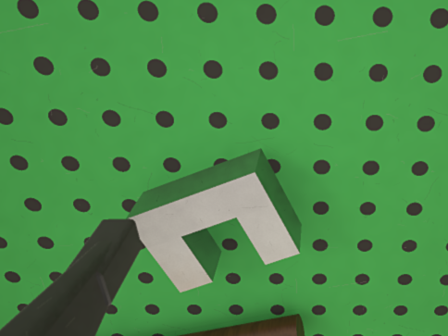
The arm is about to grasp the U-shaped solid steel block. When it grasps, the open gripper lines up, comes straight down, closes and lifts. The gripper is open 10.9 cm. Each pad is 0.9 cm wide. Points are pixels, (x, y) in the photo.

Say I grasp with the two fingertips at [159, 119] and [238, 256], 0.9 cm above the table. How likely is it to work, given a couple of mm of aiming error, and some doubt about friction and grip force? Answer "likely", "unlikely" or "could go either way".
likely
